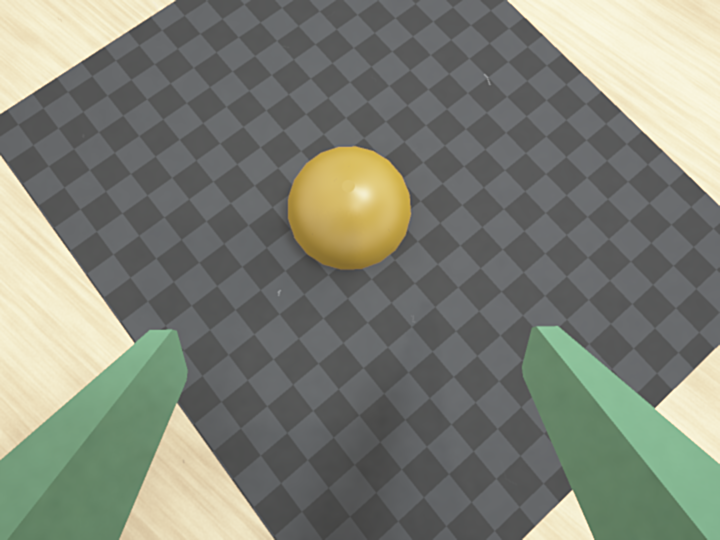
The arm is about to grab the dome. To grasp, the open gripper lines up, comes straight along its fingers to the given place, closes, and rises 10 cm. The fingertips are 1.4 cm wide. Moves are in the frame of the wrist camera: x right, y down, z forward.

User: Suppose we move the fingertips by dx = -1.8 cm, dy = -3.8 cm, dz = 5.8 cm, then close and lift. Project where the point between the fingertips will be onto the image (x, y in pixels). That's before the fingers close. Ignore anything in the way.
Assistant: (309, 218)

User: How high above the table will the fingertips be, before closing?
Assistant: 1.3 cm

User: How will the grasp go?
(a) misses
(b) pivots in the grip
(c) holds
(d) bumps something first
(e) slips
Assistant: e

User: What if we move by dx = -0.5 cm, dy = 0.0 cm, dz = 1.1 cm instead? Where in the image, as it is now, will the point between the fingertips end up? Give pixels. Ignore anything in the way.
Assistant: (338, 340)

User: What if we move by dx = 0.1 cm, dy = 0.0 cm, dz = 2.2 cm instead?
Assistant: (359, 335)

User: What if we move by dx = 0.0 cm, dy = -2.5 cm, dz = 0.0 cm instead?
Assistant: (355, 239)

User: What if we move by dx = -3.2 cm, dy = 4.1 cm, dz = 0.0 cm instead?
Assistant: (216, 529)

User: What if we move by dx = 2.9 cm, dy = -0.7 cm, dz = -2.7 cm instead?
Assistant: (533, 341)
